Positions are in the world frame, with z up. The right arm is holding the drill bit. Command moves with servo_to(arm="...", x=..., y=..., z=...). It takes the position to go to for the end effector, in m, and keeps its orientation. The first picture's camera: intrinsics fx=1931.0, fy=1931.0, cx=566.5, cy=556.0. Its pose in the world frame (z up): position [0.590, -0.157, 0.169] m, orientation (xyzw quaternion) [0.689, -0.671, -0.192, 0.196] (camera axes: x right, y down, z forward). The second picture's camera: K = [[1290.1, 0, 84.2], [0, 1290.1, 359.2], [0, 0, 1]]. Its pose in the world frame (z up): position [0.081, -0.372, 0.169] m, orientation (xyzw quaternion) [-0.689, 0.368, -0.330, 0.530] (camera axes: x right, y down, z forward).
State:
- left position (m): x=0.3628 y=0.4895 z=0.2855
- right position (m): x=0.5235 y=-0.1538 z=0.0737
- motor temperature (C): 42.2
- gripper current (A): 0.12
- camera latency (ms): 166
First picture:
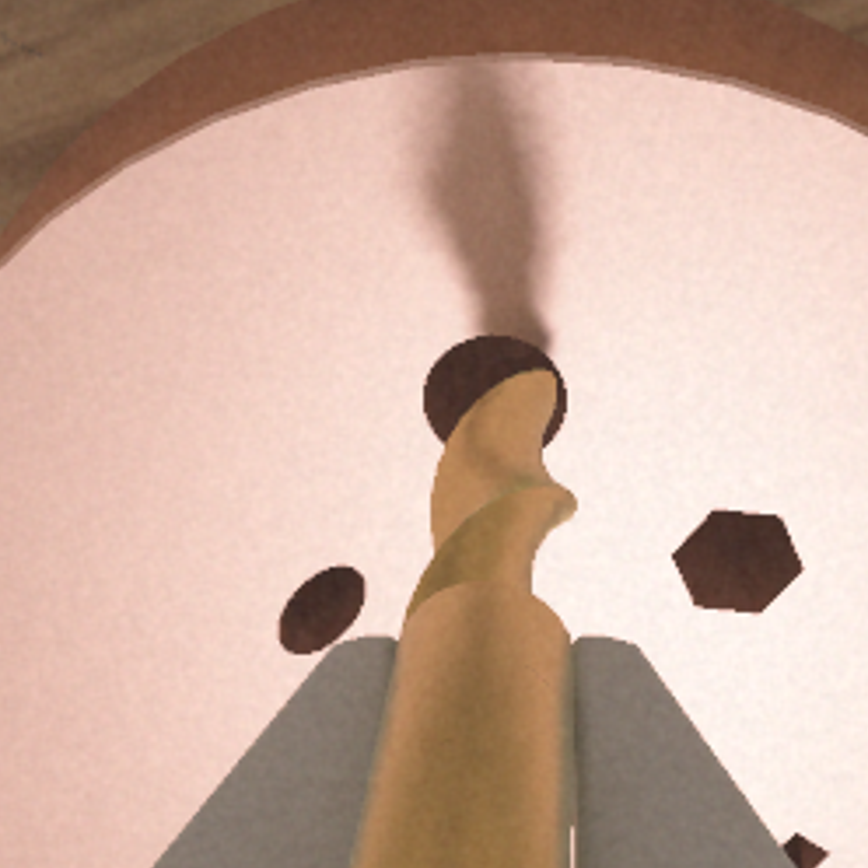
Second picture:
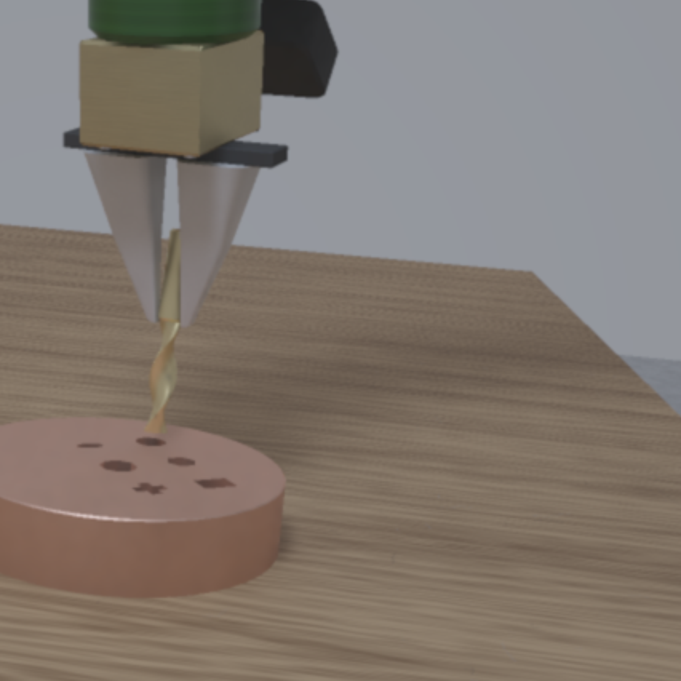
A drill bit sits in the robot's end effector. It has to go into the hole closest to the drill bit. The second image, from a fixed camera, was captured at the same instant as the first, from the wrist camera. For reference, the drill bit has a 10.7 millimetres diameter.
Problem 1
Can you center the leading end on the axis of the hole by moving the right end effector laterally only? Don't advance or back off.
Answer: servo_to(arm="right", x=0.5233, y=-0.1522, z=0.0737)
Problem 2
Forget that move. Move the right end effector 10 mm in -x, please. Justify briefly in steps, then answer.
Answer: Now at x=0.5235 y=-0.1538 z=0.0737
Move by x=-0.0100 y=0.0000 z=0.0000
x: 0.5235 - 0.0100 = 0.5135
y: -0.1538 + 0.0000 = -0.1538
z: 0.0737 + 0.0000 = 0.0737
So: servo_to(arm="right", x=0.5135, y=-0.1538, z=0.0737)
